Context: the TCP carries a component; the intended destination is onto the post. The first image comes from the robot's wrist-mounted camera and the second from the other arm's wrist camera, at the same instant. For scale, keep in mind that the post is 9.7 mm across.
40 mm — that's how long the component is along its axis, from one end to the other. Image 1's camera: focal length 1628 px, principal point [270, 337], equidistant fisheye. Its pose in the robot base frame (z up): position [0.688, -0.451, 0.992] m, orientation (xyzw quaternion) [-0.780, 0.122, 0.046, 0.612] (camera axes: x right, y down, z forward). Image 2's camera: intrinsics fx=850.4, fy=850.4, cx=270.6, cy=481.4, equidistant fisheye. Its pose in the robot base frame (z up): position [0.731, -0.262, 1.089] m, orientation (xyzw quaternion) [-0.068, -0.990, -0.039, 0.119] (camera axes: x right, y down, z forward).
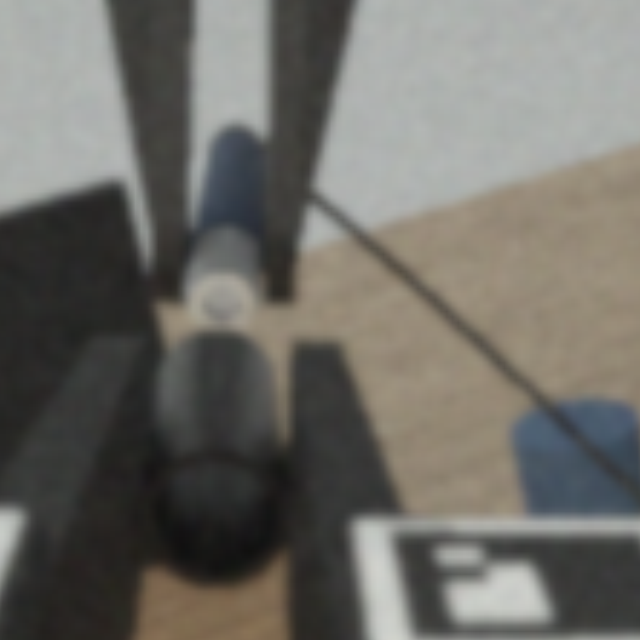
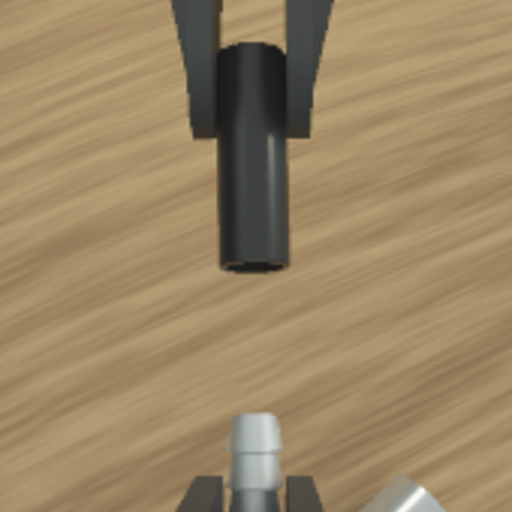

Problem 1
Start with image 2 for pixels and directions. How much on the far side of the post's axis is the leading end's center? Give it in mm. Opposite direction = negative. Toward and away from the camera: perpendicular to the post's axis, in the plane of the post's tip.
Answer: 3

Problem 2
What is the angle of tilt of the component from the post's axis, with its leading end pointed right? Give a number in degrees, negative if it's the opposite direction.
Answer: 1

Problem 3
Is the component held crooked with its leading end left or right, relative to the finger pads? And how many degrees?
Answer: right, 1°
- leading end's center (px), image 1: [217, 383]
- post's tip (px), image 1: [222, 303]
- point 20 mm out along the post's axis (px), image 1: [218, 345]
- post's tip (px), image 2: [254, 415]
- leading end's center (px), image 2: [254, 267]
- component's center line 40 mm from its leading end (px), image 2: [251, 58]
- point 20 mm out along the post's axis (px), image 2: [254, 297]
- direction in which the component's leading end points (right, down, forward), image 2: [0.02, 1.00, 0.06]
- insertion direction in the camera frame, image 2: [0.00, 1.00, 0.06]
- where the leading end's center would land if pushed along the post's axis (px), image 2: [254, 415]
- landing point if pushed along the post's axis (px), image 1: [222, 325]

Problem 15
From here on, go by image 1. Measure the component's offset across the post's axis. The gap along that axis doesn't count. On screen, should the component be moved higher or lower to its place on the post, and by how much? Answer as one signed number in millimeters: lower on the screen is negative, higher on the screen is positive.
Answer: +3 mm

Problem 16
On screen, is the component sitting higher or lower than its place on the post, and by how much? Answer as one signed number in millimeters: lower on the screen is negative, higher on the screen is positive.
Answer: -3 mm

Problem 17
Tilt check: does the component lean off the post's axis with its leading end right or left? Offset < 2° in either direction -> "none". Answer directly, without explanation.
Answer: none

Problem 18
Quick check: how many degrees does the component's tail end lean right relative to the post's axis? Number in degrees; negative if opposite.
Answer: 1
